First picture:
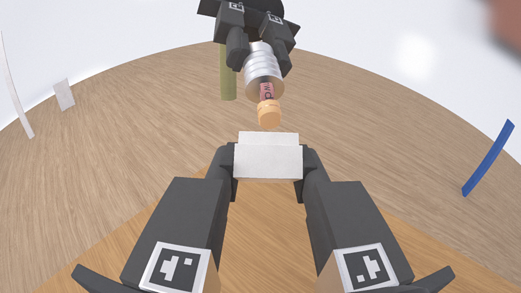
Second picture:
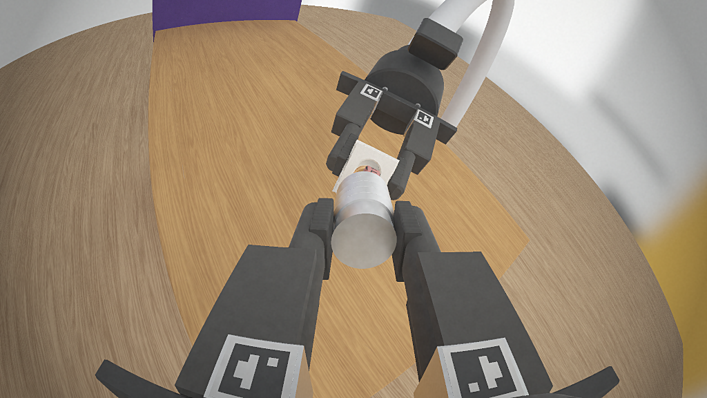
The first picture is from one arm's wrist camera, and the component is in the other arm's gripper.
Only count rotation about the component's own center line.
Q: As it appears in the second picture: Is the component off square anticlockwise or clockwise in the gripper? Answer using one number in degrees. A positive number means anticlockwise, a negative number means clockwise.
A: -25
